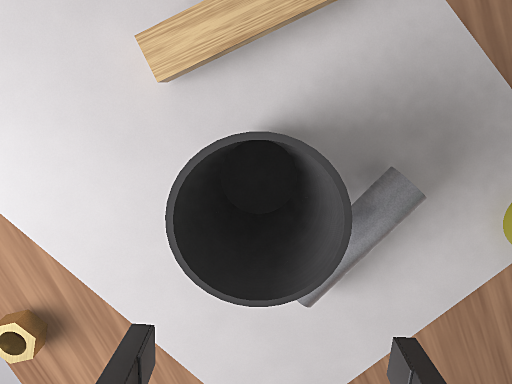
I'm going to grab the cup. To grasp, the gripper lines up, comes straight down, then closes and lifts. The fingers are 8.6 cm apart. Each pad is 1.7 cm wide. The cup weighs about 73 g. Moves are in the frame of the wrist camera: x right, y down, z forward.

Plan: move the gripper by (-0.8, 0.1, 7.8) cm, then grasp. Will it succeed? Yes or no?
No
